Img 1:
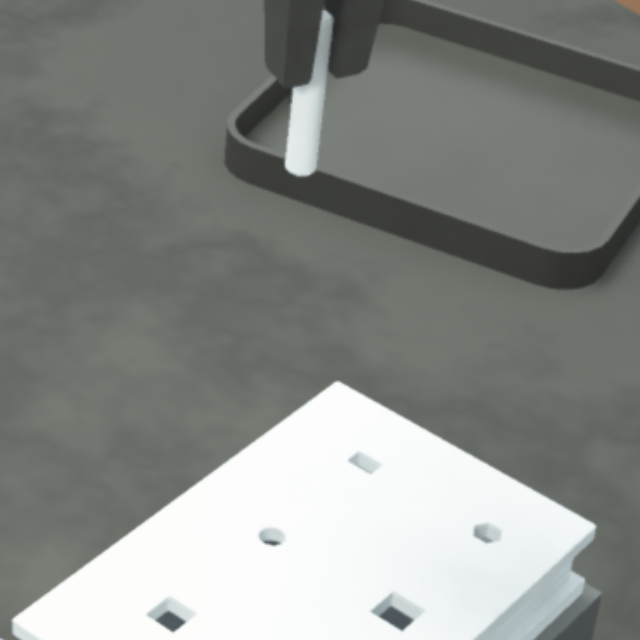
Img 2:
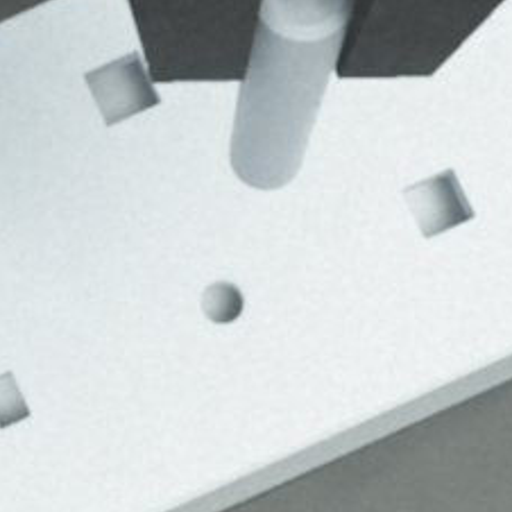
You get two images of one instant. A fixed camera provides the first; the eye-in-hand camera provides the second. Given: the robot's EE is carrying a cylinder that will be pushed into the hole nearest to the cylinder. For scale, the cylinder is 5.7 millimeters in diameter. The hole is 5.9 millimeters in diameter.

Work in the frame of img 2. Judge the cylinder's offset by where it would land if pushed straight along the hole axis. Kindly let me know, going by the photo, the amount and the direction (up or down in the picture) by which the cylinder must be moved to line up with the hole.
Up, 3.7 mm
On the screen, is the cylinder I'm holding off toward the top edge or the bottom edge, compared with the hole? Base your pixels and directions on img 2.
bottom
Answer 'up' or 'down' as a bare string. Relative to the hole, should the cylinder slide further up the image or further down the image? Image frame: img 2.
up
